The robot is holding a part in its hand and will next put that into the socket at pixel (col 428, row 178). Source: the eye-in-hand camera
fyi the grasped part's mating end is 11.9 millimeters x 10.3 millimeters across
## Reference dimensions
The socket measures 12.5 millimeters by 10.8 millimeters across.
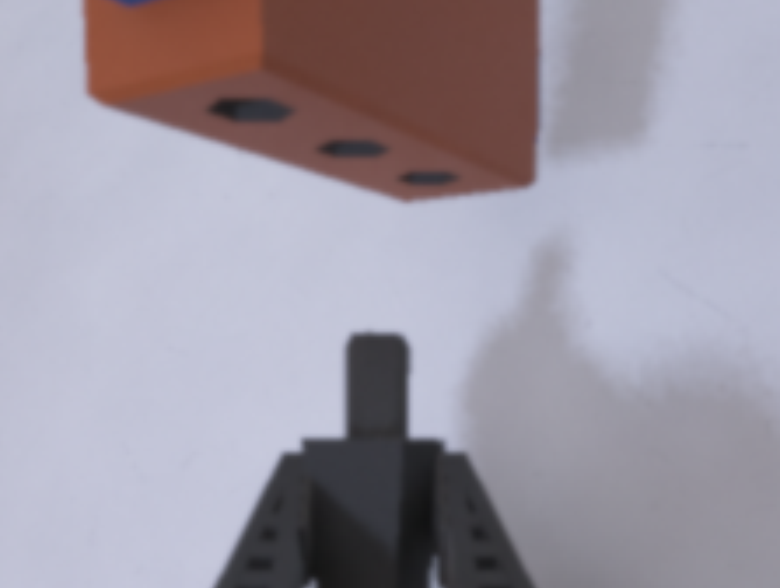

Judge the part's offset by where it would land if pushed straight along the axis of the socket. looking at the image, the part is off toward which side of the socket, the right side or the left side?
the left side
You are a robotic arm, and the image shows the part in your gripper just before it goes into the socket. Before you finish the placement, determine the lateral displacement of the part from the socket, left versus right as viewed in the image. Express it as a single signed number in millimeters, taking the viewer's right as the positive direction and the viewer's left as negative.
-9 mm
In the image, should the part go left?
No
